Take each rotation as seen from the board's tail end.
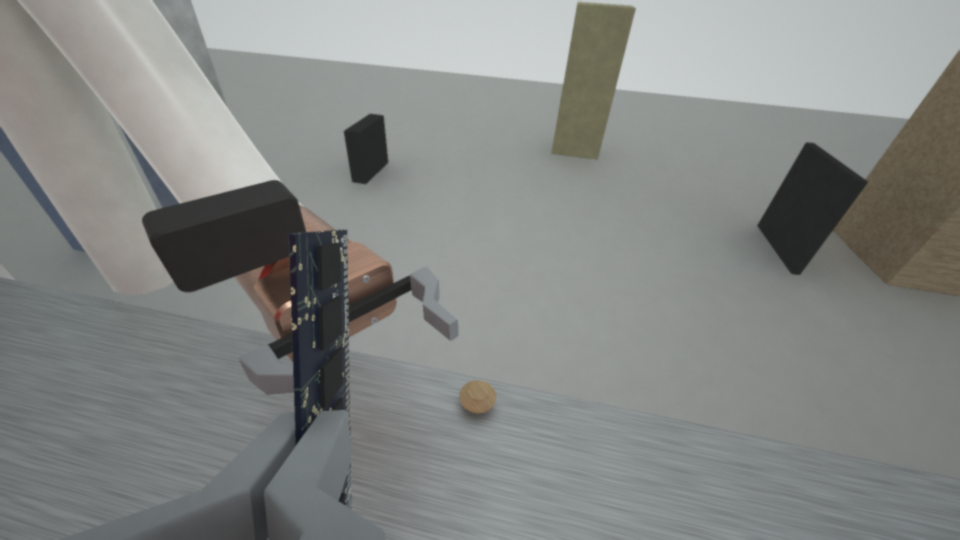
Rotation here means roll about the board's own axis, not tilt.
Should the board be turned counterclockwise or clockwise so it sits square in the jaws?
Counterclockwise
